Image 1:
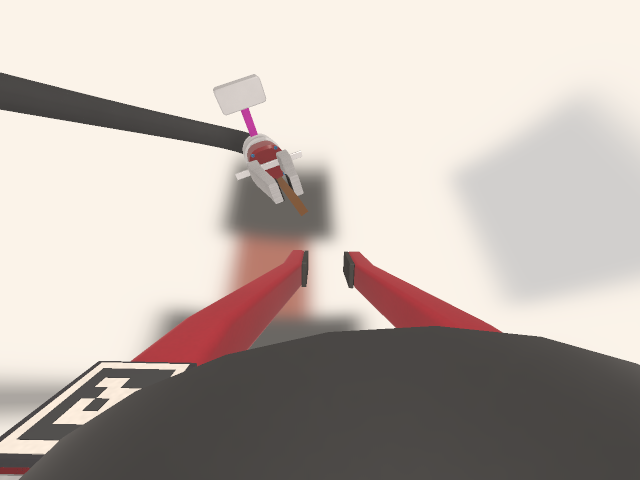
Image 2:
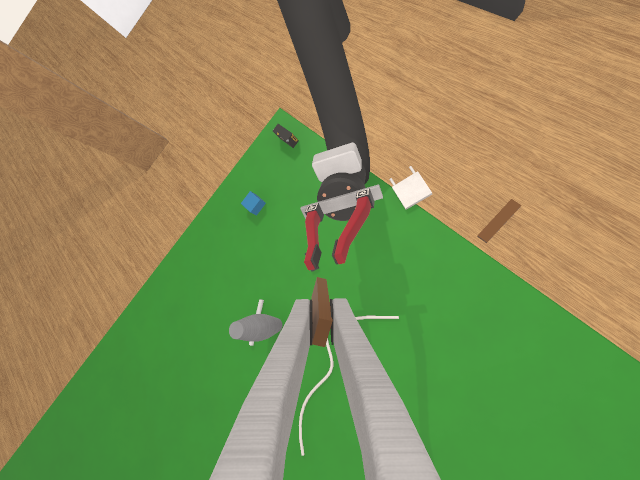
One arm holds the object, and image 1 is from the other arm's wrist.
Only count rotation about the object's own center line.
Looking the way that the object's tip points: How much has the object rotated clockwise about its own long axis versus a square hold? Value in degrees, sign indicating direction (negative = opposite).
+15.4
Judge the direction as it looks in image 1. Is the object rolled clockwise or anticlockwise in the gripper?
anticlockwise
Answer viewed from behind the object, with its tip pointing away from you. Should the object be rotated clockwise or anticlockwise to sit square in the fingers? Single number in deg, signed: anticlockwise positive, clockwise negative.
+15.4
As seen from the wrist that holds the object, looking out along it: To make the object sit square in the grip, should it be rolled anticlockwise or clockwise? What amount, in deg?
anticlockwise, 15.4°
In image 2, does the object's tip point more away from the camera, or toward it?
away
